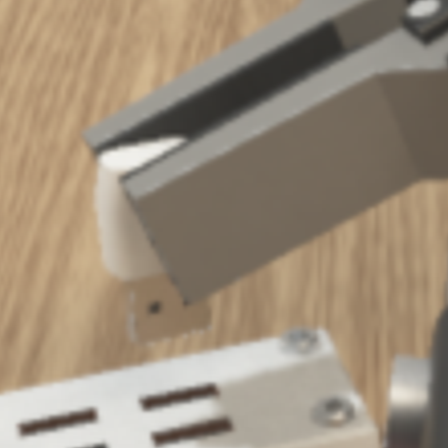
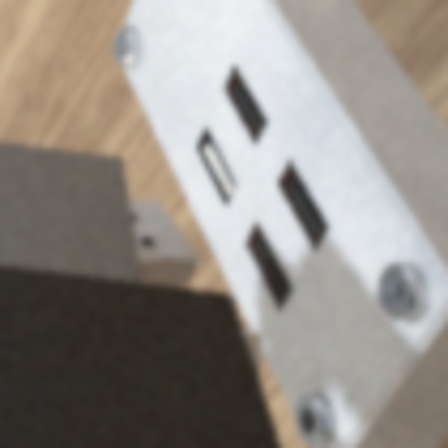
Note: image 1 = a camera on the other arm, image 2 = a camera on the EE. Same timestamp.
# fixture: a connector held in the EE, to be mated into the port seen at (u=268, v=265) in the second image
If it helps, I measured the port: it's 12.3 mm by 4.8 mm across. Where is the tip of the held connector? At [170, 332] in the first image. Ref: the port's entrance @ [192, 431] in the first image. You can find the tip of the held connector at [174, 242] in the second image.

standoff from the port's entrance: 15.1 mm

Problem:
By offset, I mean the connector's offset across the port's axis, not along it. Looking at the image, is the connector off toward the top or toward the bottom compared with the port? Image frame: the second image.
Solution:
It's off toward the top of the image.

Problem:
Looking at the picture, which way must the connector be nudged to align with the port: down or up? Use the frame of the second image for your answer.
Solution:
Down

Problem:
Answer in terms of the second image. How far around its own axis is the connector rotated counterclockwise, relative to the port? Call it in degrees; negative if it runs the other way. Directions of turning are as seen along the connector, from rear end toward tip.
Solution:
10
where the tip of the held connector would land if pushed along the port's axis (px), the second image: [280, 239]
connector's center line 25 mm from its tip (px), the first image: [153, 179]
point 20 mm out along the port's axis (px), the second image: [128, 270]
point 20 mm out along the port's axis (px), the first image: [173, 316]
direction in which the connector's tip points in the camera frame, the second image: [0.92, -0.02, 0.39]
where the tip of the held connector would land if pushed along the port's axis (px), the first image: [184, 418]
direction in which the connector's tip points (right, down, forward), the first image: [0.02, 0.90, 0.44]
